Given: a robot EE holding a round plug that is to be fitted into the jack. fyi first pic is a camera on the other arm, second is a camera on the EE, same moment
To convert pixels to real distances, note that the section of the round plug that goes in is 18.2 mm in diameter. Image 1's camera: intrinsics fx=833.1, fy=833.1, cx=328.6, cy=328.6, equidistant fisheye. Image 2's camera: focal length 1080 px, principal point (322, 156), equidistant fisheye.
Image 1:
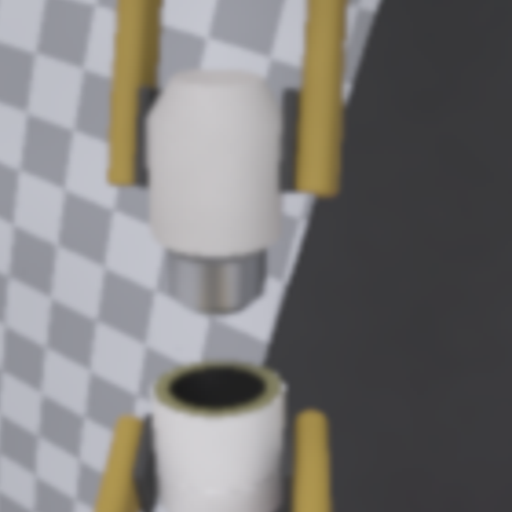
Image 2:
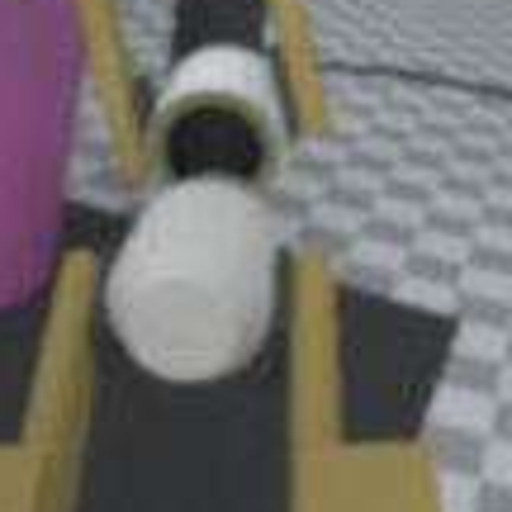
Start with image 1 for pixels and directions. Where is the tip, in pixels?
(216, 300)
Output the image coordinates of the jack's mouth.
(217, 387)
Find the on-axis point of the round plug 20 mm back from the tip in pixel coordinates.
(216, 198)
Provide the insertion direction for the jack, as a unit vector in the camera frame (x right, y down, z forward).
[-0.03, 0.92, 0.38]
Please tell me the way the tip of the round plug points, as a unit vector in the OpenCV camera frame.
[-0.05, 0.88, 0.47]
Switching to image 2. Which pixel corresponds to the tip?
(219, 219)
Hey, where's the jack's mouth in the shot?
(213, 151)
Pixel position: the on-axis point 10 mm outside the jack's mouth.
(207, 173)
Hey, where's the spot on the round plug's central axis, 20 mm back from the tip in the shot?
(202, 266)
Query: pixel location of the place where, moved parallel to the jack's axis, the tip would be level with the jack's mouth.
(226, 184)
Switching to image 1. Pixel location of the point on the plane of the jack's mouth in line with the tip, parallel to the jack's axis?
(218, 371)
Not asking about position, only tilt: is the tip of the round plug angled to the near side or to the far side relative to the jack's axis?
far side
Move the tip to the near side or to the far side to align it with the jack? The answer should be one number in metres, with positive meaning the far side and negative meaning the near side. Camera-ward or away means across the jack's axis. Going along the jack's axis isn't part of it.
-0.007
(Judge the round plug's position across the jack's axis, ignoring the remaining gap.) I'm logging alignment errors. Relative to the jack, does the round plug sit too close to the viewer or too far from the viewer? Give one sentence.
It sits too far from the viewer.
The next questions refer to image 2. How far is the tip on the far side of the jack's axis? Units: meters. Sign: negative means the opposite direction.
+0.006
